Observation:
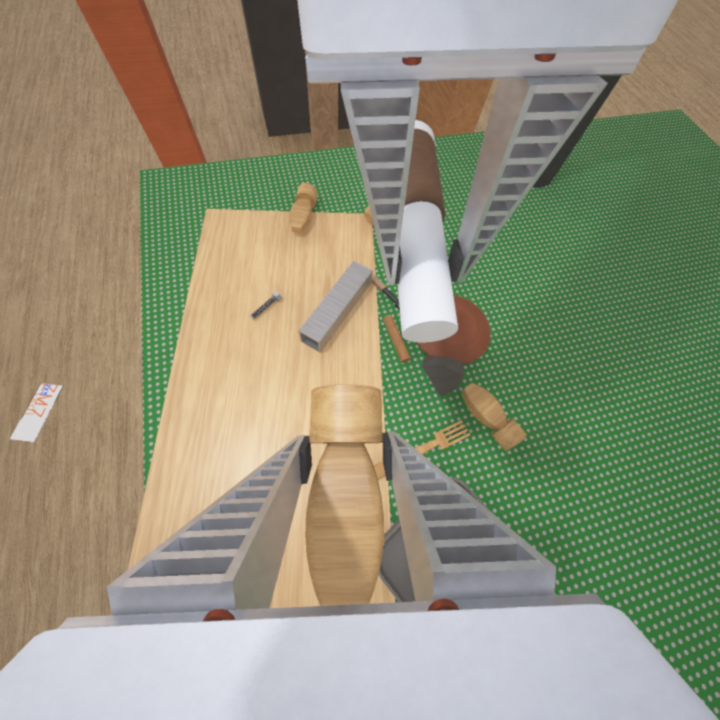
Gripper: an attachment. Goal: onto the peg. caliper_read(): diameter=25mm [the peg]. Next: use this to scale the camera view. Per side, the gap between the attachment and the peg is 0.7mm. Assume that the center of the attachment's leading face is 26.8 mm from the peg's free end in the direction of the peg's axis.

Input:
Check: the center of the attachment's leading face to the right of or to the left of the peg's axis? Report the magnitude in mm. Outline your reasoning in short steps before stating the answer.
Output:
Leading end at (346, 391), peg at (429, 332)
Gap along the axis ≈ 26.8 mm
Pushed straight on, it lands at (345, 332)
Its miss has a component of 84.3 px to the left
Scale that way ≈ 2.22 px/mm
Offset = 84.3 / 2.22 = 38.0 mm
So: 38.0 mm left

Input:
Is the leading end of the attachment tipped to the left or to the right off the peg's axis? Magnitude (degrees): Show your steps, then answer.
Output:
Leading end at (346, 391)
50 mm back along its center line: (345, 522)
If it were straight, that would be at (349, 523)
The difference has a component of 5.3 px to the left
At about 2.65 px/mm, that's 5.3 / 2.65 = 2.0 mm
Its back end leans asin(2.0 / 50) = 2° that way, so its leading end points to the right
So: 2° right

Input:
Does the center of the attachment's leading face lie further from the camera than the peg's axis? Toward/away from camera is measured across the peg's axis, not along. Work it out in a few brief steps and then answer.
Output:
Leading end at (346, 391), peg at (429, 332)
Gap along the axis ≈ 26.8 mm
Pushed straight on, it lands at (345, 332)
Its miss has a component of 6.3 px nearer to the camera
Scale that way ≈ 0.87 px/mm
Offset = 6.3 / 0.87 = 7.2 mm
So: no

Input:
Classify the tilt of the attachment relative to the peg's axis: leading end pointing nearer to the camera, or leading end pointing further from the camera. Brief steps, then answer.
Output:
If it were straight, the attachment would be seen about 77° from end-on
It's seen about 80° from end-on
Its back end leans 80 - 77 = 3° further from the camera, so its leading end points nearer to the camera
So: nearer

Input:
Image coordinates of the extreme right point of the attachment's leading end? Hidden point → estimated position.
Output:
(381, 390)

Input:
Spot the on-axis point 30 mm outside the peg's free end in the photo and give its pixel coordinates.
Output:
(437, 396)

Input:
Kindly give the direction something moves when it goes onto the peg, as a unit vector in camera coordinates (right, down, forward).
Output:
[-0.04, -0.95, 0.32]
